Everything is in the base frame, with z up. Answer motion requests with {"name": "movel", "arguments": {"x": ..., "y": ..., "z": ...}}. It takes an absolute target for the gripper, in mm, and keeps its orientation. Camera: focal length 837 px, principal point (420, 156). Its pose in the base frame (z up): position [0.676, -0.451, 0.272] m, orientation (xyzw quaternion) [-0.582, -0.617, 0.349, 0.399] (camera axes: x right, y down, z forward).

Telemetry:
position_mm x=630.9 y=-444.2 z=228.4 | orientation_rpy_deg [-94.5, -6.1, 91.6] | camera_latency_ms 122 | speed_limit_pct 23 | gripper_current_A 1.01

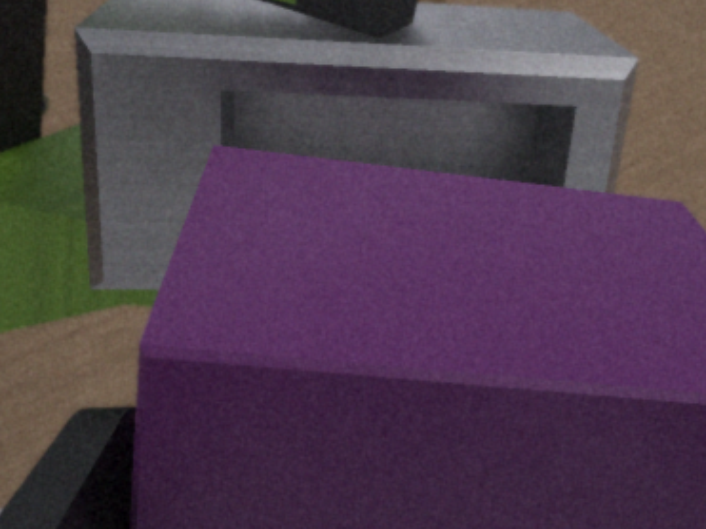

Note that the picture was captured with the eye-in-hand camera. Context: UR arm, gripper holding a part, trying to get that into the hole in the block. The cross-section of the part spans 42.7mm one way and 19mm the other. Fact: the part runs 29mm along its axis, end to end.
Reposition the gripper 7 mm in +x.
{"name": "movel", "arguments": {"x": 637.9, "y": -444.2, "z": 228.4}}

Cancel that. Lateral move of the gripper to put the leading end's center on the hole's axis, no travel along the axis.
{"name": "movel", "arguments": {"x": 631.3, "y": -445.1, "z": 225.5}}
